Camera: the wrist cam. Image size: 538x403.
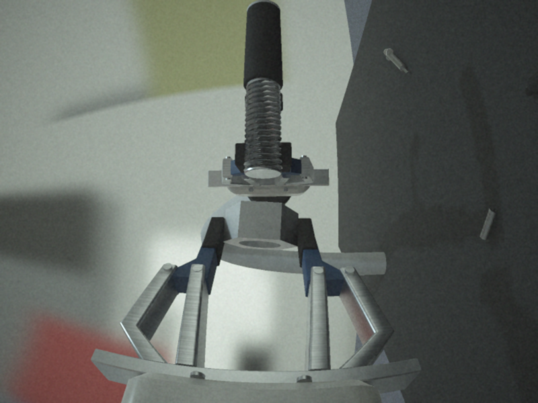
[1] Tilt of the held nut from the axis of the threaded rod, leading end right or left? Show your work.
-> Leading end at (262, 211)
20 mm back along its center line: (259, 243)
If it were straight, that would be at (262, 244)
The difference has a component of 2.4 px left
At about 1.69 px/mm, that's 2.4 / 1.69 = 1.4 mm
Its rear end leans asin(1.4 / 20) = 4° that way, so its leading end points right
=> Right

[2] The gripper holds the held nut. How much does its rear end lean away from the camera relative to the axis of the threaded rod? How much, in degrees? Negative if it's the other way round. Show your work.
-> If it were straight, the held nut would be seen about 82° from end-on
It's seen about 74° from end-on
Its rear end leans 82 - 74 = 8° closer to the camera, so its leading end points farther from the camera
=> -8

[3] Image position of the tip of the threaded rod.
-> (263, 174)

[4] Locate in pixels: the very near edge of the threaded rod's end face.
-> (263, 169)

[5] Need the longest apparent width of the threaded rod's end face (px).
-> 35

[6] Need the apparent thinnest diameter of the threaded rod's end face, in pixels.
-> 9

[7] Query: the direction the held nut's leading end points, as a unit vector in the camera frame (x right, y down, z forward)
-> [0.06, -0.95, 0.31]

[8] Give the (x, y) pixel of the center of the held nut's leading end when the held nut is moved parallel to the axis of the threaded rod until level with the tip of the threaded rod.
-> (262, 174)
